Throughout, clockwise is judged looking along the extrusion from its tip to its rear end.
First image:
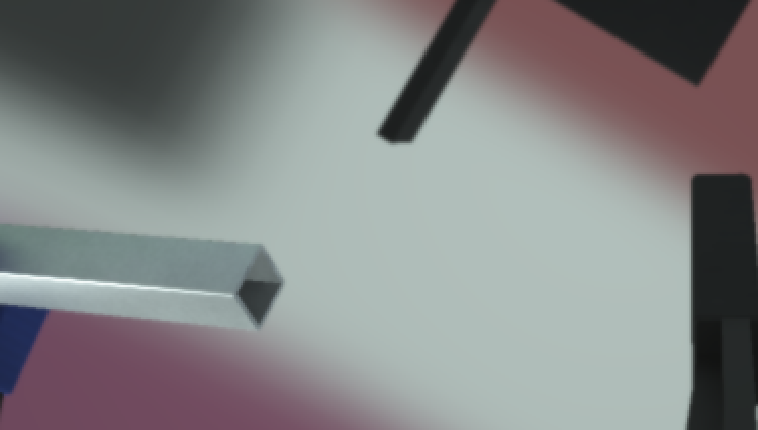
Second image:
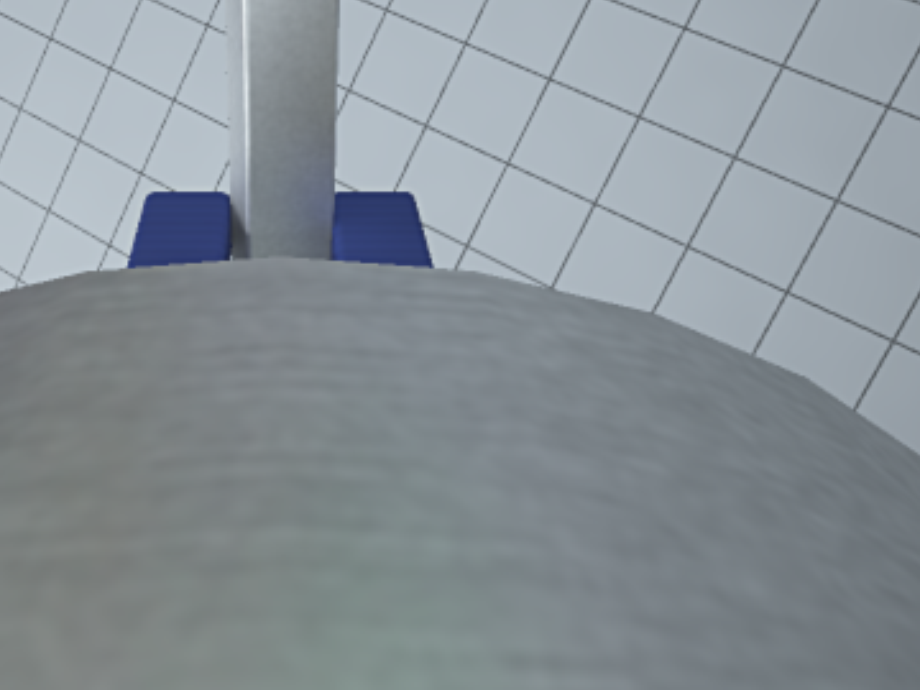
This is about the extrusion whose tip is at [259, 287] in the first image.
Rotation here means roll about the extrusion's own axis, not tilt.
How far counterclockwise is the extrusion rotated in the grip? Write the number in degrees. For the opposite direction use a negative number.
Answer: -14
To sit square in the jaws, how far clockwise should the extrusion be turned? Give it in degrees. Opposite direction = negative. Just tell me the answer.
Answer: -14
